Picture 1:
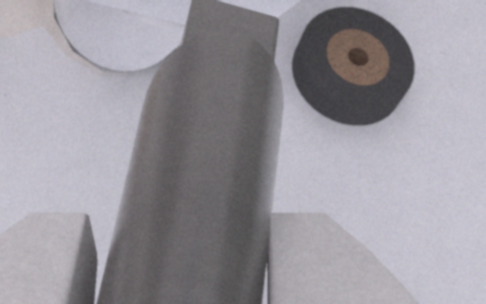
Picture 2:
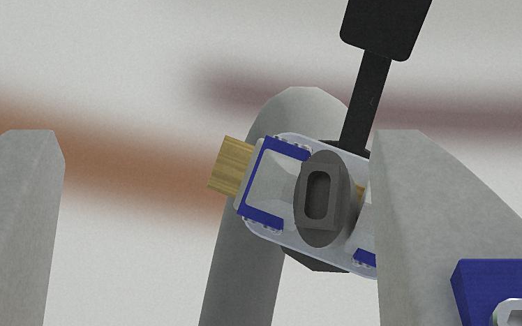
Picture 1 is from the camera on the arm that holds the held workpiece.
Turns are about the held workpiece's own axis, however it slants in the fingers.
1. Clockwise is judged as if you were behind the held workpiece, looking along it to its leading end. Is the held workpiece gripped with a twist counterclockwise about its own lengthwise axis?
No
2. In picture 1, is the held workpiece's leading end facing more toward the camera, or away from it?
Away
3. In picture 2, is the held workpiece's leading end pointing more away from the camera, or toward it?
Toward
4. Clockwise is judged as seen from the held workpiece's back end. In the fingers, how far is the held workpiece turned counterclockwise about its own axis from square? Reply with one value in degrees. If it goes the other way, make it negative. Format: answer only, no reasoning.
-15
